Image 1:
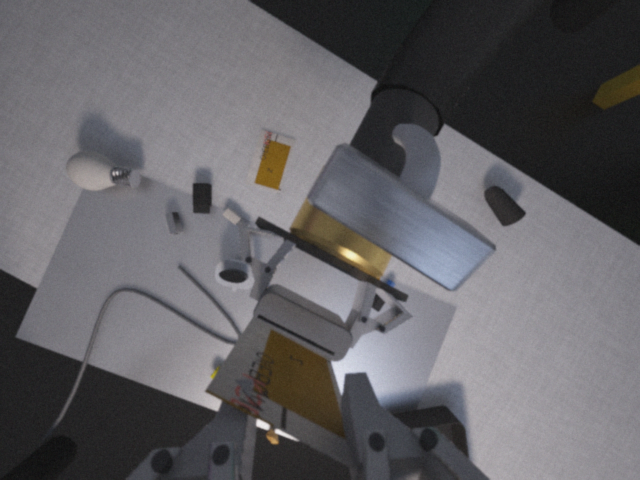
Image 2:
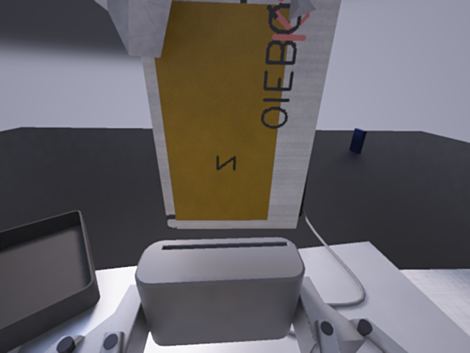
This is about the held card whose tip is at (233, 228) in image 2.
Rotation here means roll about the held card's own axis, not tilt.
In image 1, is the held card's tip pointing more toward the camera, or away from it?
Away

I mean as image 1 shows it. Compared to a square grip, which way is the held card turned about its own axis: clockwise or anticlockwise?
Clockwise

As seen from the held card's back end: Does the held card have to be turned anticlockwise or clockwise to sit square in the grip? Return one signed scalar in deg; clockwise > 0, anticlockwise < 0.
-31

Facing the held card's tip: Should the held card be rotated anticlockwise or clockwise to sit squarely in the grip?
Clockwise

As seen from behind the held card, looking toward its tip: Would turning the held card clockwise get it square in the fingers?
No
